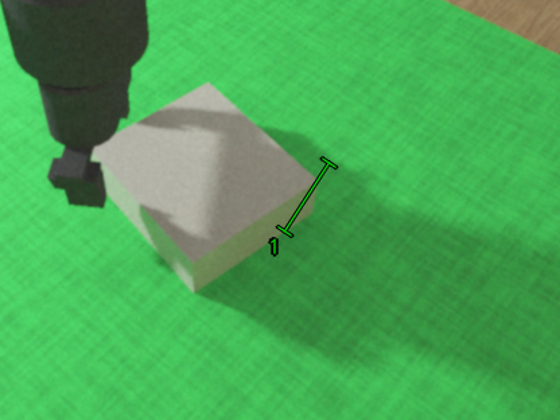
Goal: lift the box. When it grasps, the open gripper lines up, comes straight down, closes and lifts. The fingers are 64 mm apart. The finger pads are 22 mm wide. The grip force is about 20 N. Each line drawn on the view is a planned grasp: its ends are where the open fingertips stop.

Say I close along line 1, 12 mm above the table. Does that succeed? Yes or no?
No
